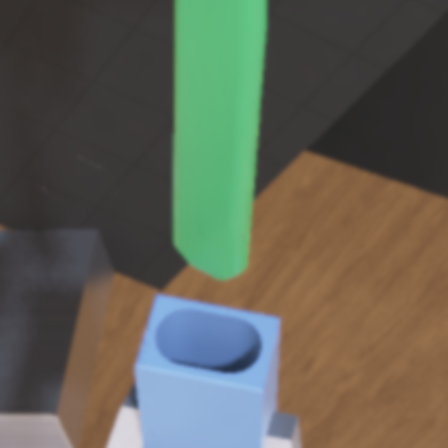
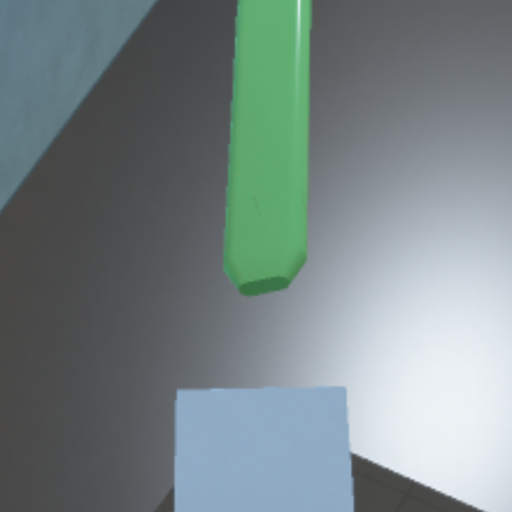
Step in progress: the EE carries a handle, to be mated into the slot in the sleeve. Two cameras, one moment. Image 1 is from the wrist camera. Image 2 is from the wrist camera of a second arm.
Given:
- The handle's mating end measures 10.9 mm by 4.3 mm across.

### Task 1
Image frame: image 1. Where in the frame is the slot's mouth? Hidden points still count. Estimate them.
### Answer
[208, 340]

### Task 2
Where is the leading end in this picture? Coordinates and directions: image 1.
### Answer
[209, 265]

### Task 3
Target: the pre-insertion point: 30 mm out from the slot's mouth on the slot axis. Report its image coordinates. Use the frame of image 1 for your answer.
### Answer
[205, 227]

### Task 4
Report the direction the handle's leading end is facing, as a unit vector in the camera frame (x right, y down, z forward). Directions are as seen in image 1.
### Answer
[-0.04, 0.65, 0.76]

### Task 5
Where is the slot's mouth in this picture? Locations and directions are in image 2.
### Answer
[262, 422]

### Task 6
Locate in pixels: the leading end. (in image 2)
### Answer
[264, 286]

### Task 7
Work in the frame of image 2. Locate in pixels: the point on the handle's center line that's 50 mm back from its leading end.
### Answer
[272, 28]

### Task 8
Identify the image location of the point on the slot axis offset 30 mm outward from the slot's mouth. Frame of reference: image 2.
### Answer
[258, 245]

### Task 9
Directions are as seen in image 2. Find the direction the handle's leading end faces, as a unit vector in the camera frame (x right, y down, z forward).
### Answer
[-0.02, 0.78, -0.62]

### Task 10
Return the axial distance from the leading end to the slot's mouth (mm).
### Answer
21.8 mm

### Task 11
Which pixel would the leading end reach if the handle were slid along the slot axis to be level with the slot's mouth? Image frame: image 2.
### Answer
[267, 418]

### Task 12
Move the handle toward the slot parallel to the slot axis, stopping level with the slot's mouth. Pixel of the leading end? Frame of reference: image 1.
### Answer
[211, 345]

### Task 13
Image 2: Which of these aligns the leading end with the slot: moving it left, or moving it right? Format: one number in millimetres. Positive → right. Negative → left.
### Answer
-0.6

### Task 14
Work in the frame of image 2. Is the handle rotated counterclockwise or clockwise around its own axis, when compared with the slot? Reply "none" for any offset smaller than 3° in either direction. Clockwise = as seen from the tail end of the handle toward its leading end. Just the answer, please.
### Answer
clockwise

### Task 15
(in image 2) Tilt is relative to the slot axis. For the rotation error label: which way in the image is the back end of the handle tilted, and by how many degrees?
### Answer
Right, 2°

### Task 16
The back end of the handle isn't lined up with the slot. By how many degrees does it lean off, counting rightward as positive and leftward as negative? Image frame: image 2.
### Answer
+2°

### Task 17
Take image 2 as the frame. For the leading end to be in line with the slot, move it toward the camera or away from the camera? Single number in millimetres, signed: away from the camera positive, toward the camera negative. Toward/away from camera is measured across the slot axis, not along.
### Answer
0.6

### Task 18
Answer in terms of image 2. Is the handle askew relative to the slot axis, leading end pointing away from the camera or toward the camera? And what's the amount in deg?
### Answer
away, 2°
